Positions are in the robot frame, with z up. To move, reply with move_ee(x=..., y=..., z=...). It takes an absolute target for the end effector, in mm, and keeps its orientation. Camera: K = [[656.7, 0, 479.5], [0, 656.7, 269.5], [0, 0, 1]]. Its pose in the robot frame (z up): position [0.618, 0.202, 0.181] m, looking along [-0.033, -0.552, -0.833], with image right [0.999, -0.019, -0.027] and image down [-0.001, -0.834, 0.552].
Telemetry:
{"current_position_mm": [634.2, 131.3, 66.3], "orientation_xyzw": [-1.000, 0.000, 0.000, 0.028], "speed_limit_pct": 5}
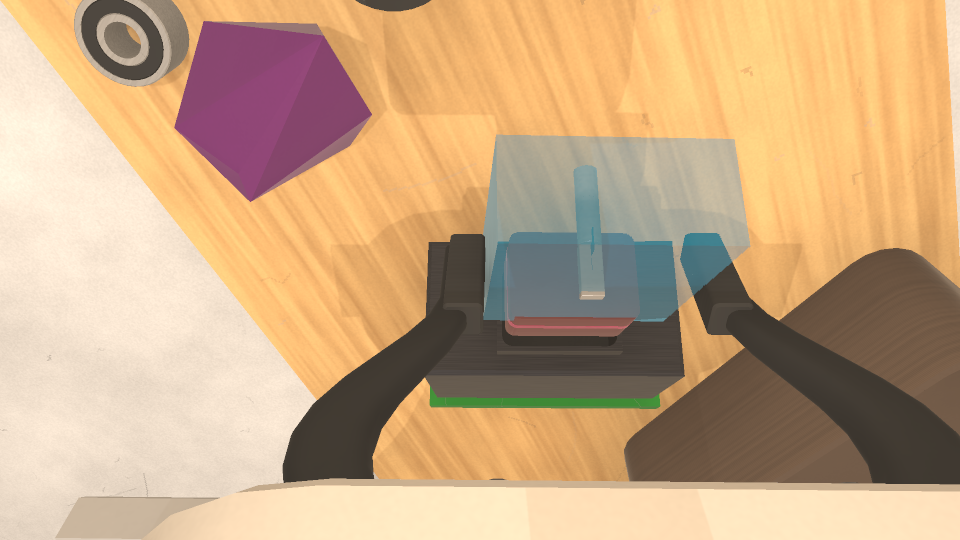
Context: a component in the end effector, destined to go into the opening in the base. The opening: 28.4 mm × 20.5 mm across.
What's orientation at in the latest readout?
[-1.000, 0.000, 0.000, 0.028]
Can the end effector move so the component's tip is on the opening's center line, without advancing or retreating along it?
move_ee(x=634.1, y=131.3, z=66.3)
